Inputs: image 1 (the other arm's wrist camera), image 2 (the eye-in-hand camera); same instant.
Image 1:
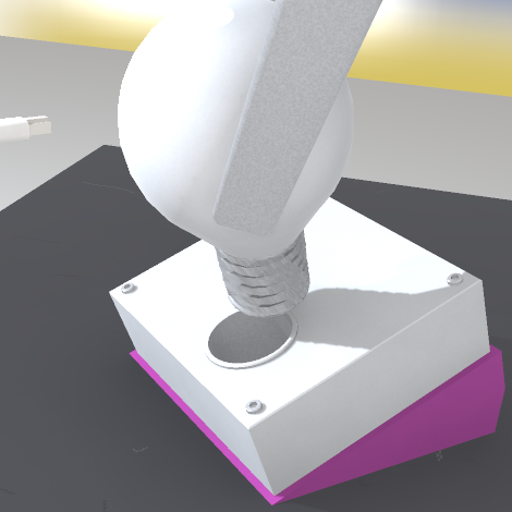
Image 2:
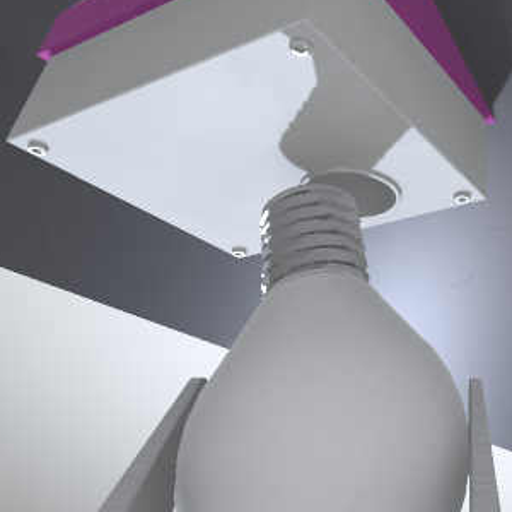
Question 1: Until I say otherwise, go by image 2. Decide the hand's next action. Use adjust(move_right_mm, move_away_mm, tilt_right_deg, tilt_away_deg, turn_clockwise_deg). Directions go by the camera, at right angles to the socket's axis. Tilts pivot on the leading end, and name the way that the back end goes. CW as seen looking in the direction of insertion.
adjust(10.1, 6.7, -12, 9, 0)
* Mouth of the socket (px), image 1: (250,333)
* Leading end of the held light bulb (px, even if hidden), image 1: (268,286)
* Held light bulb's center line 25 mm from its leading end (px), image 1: (256,226)
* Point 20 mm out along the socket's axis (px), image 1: (231,280)
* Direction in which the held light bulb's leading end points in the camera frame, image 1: [0.12, 0.55, 0.83]
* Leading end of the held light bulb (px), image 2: (310,210)
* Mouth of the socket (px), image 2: (350,196)
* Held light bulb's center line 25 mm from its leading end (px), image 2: (317,296)
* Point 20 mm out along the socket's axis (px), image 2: (341,262)
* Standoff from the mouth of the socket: 0.91 cm
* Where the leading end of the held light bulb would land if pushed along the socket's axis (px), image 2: (315,180)
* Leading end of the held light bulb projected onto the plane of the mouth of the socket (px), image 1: (276,310)

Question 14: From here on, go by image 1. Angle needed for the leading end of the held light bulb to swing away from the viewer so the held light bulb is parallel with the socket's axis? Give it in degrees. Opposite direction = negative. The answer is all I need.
-14

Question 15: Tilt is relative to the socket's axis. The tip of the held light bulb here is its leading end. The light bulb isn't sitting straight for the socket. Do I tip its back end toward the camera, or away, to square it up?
Away
